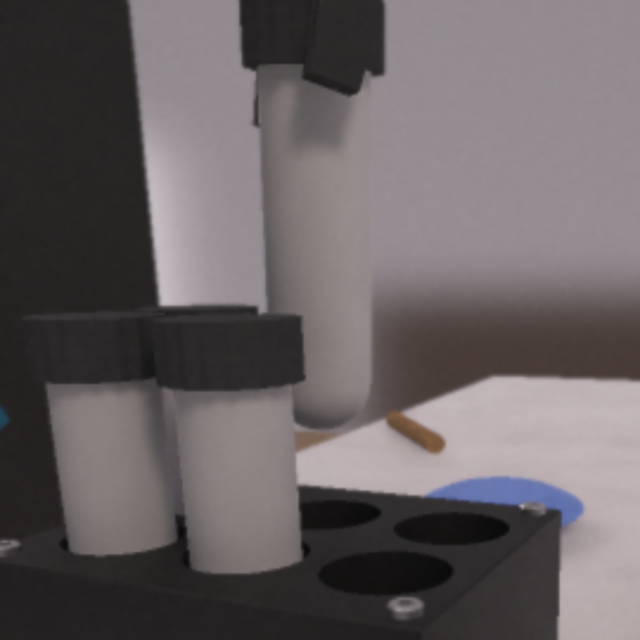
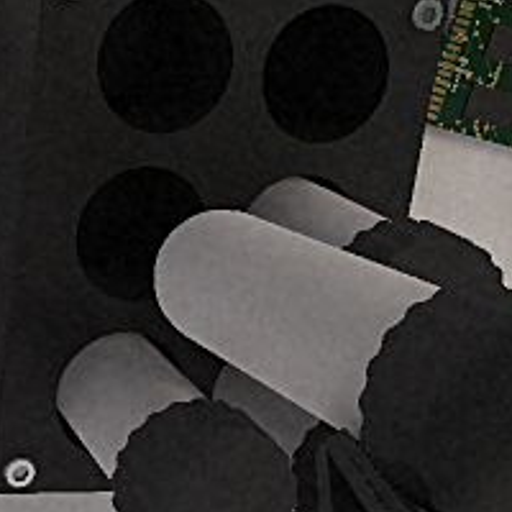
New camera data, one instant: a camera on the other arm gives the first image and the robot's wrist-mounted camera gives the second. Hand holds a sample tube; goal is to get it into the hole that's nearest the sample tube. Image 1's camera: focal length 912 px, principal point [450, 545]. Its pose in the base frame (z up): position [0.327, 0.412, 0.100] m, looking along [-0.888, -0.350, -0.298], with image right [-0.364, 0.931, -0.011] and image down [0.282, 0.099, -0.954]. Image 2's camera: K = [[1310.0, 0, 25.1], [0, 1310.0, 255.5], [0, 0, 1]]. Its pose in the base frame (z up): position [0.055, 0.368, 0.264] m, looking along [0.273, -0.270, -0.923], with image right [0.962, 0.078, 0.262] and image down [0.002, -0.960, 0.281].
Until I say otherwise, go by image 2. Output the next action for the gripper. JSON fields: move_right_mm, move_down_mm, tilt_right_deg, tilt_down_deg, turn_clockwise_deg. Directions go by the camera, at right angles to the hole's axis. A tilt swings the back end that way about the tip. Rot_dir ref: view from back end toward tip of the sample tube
{"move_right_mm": -1.5, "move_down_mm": 0.6, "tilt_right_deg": -4, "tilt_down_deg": 4, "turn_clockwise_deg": 0}
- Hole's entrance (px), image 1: [326, 514]
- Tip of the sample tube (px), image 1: [321, 427]
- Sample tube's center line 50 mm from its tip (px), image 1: [316, 195]
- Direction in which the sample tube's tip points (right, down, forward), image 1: [-0.03, 0.93, 0.37]
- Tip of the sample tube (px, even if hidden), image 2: [192, 263]
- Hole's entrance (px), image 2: [142, 235]
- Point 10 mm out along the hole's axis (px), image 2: [161, 249]
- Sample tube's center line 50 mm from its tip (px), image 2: [352, 342]
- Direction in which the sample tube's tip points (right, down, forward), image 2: [-0.32, -0.21, 0.92]
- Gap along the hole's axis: 21.0 mm
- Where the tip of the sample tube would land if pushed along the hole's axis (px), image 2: [150, 231]
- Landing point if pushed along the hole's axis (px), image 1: [326, 516]
